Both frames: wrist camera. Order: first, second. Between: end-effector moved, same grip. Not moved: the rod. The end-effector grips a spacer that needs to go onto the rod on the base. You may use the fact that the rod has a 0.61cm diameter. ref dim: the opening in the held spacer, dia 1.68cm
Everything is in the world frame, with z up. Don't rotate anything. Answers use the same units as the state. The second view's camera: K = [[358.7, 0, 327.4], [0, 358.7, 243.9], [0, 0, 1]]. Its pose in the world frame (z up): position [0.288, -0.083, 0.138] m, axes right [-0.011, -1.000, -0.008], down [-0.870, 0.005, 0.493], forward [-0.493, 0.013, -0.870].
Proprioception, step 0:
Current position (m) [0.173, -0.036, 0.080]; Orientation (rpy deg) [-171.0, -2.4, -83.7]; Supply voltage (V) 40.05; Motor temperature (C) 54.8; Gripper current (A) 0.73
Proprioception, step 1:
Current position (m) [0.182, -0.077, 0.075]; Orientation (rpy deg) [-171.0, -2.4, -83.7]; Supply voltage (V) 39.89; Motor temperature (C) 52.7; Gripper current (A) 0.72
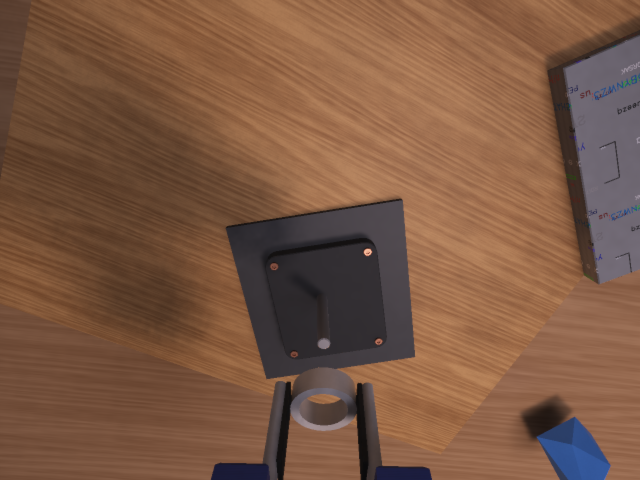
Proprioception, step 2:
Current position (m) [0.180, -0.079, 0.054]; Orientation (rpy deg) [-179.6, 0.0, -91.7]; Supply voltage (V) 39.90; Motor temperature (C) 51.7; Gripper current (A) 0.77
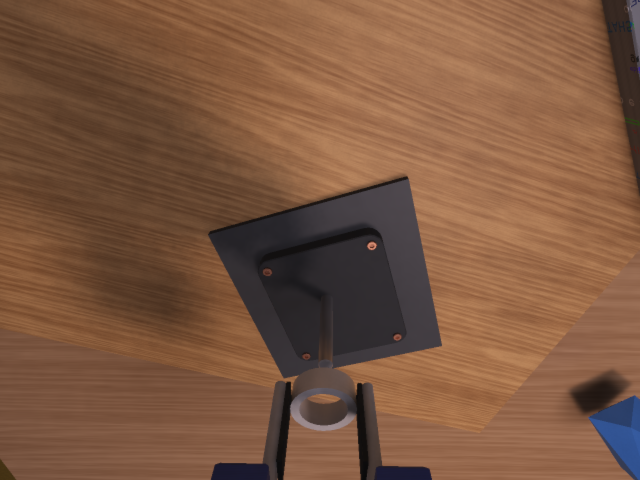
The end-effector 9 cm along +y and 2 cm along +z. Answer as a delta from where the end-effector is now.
[0.000, 0.090, 0.020]

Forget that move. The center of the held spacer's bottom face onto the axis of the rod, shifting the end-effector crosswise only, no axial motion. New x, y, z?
[0.176, -0.079, 0.054]

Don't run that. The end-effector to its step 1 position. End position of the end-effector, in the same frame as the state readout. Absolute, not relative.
[0.182, -0.077, 0.075]
